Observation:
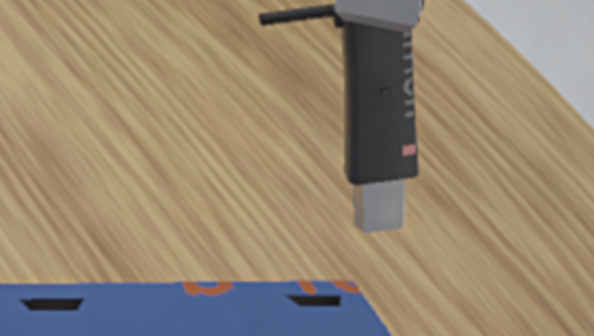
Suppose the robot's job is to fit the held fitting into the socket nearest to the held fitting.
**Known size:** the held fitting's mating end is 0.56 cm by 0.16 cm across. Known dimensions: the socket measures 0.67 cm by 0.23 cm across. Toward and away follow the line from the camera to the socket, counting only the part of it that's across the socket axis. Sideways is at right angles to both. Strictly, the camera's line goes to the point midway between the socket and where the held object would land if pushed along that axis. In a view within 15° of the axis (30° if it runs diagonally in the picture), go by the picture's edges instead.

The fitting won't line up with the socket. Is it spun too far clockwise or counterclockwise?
It's spun 8° too far clockwise.

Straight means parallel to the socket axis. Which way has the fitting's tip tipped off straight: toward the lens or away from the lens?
Away from the lens, by 10°.

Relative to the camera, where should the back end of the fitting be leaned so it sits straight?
Away from the camera

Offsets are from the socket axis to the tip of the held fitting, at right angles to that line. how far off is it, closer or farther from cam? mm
farther, 2 mm

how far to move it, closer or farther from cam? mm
closer, 2 mm

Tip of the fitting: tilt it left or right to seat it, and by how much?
Left by 12°

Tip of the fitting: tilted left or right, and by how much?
Right by 12°

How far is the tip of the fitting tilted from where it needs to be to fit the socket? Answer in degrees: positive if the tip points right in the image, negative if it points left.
+12°

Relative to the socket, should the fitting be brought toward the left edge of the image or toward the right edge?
It should be brought toward the left edge.

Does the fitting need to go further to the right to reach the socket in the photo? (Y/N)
N

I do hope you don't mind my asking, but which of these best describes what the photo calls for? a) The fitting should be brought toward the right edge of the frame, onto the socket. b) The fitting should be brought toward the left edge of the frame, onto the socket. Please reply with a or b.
b
